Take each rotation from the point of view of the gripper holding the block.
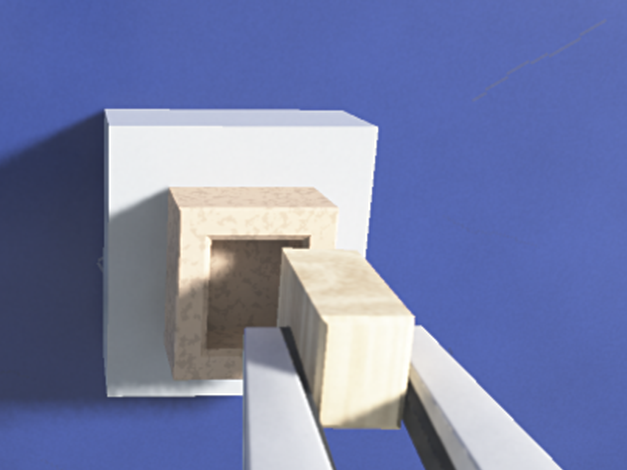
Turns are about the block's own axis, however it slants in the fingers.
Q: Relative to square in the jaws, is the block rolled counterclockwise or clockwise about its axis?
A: Clockwise
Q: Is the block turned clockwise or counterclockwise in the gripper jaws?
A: Clockwise
